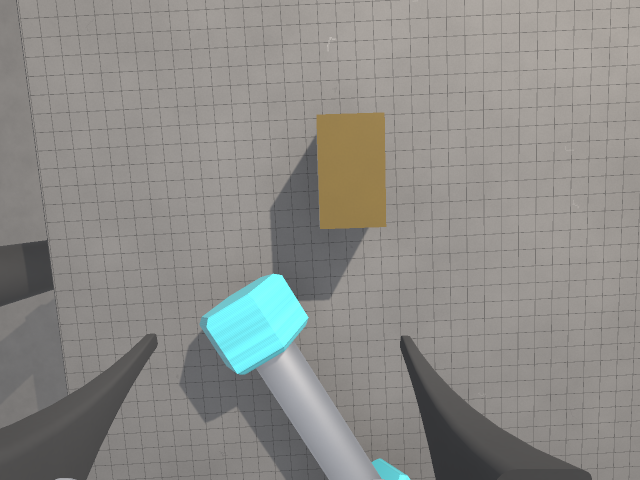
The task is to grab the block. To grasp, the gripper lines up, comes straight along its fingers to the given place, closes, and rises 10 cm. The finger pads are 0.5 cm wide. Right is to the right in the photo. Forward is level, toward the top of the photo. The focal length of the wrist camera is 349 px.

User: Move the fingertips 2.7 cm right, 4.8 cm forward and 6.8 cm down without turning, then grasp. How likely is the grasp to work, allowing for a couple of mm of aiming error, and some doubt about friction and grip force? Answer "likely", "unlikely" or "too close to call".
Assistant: too close to call

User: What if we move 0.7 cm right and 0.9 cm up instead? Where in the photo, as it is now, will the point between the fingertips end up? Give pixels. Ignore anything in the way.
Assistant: (303, 353)

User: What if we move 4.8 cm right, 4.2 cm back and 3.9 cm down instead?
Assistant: (410, 404)
